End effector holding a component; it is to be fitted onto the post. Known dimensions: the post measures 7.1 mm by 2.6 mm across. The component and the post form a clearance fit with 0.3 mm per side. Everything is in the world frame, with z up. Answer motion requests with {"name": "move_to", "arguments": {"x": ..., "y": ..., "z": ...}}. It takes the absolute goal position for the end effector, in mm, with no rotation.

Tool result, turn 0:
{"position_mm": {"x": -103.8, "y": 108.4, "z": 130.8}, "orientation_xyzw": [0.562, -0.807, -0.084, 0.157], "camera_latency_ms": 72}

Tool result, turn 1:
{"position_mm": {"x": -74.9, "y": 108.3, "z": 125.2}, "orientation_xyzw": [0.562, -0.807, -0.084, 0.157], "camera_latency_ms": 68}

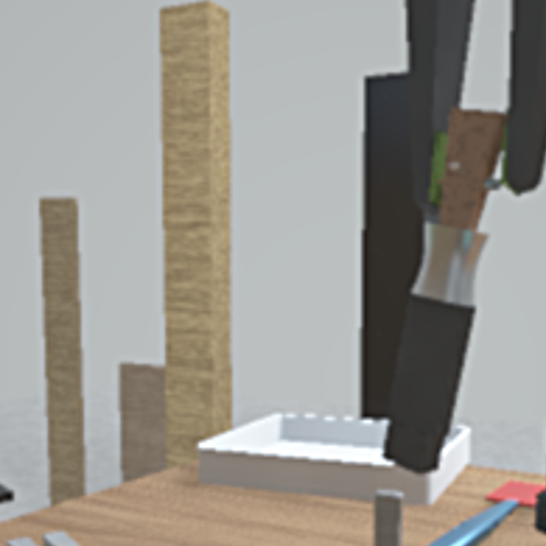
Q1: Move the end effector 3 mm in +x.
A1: {"name": "move_to", "arguments": {"x": -71.9, "y": 108.3, "z": 125.2}}
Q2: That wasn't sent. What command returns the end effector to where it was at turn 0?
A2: {"name": "move_to", "arguments": {"x": -103.8, "y": 108.4, "z": 130.8}}
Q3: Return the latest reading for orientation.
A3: [0.562, -0.807, -0.084, 0.157]
